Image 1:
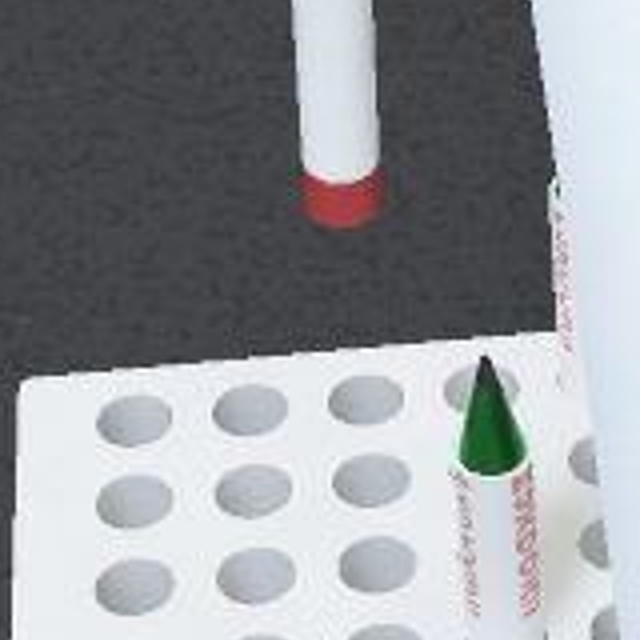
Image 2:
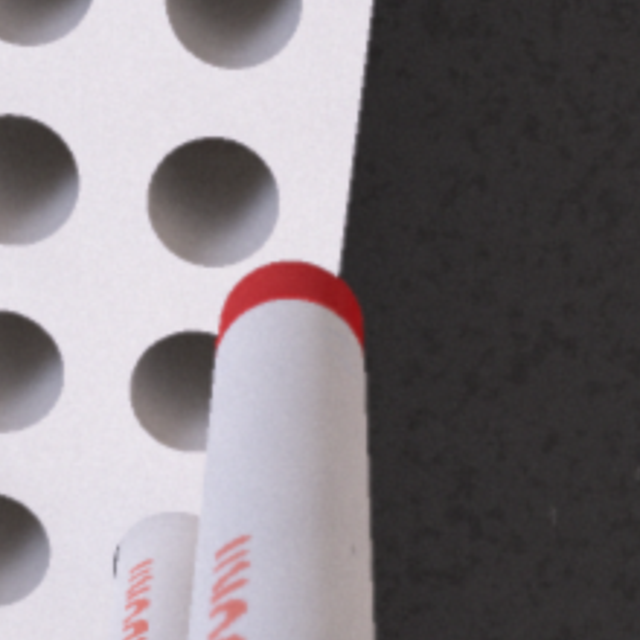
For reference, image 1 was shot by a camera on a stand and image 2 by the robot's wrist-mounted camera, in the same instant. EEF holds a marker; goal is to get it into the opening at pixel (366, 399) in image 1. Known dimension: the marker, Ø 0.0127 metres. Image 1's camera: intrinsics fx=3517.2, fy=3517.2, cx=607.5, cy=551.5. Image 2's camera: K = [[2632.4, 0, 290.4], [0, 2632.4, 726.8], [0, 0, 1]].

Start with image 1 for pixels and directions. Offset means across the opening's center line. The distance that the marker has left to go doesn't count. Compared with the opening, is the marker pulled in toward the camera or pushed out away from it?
Pushed out
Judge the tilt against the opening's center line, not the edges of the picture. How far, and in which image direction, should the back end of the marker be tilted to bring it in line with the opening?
3° to the left
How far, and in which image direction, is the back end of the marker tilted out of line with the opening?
3° to the right
